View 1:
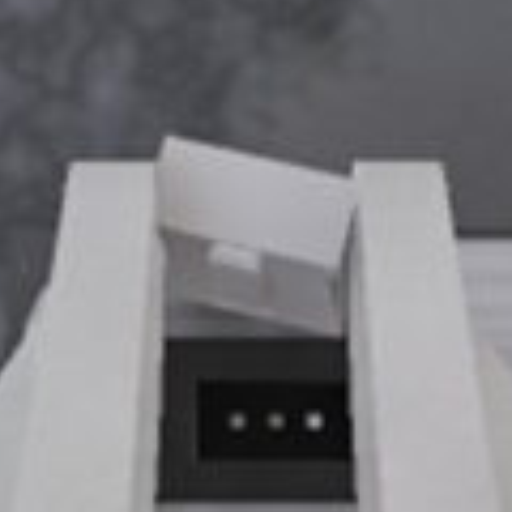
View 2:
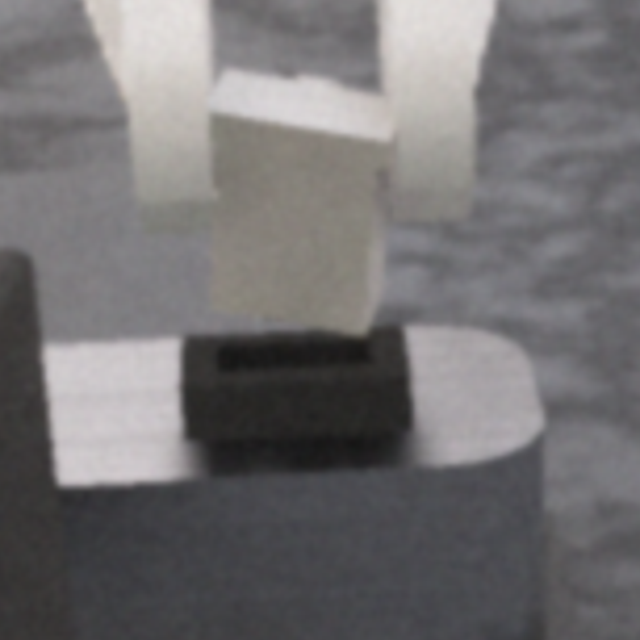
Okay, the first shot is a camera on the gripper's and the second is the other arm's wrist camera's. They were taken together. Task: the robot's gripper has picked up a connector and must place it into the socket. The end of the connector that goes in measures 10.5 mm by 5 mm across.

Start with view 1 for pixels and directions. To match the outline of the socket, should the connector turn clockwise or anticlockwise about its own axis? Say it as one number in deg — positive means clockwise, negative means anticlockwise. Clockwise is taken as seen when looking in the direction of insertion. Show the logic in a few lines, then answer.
Across its bottom, its midline runs from [193, 263] to [350, 301]
Matched to the socket, that would run from [190, 283] to [353, 280]
So it's rolled about 15° clockwise
Final answer: -15

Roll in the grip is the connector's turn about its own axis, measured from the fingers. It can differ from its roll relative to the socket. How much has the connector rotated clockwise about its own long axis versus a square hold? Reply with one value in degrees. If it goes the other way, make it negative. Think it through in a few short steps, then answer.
Across its bottom, its midline runs from [193, 263] to [350, 301]
Square in the fingers, that would run from [190, 284] to [353, 279]
So it's rolled about 16° clockwise
Final answer: 16

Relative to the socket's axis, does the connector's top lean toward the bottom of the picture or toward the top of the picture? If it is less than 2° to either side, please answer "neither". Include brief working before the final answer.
Bottom at [271, 282]
10 mm back along its center line: [257, 228]
If it were straight, that would be at [272, 267]
The difference has a component of 39.3 px toward the top of the picture
At about 16.67 px/mm, that's 39.3 / 16.67 = 2.4 mm
Its top leans asin(2.4 / 10) = 14° that way, so its bottom points toward the bottom of the picture
Final answer: up

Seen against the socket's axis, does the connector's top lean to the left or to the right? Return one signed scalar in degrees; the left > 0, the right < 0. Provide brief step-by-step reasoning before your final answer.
Bottom at [271, 282]
10 mm back along its center line: [257, 228]
If it were straight, that would be at [272, 267]
The difference has a component of 15.1 px to the left
At about 16.63 px/mm, that's 15.1 / 16.63 = 0.9 mm
Its top leans asin(0.9 / 10) = 5° that way, so its bottom points to the right
Final answer: 5

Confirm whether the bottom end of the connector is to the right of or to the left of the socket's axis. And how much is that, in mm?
left, 0.4 mm

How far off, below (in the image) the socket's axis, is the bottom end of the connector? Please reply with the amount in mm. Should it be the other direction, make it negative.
-8.5
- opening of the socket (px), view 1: [276, 419]
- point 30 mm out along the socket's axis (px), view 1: [281, 401]
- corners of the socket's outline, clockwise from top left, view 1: [194, 378], [358, 378], [359, 461], [194, 461]
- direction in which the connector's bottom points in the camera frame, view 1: [0.09, 0.45, 0.89]
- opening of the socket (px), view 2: [294, 355]
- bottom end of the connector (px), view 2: [296, 306]
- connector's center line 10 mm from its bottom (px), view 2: [303, 170]
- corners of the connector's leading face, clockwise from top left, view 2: [230, 273], [381, 300], [364, 339], [210, 311]
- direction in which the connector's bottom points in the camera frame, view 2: [-0.07, 0.71, 0.71]
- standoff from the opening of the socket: 6.4 mm
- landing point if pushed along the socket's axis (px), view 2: [301, 397]
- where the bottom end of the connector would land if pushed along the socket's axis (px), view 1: [270, 290]
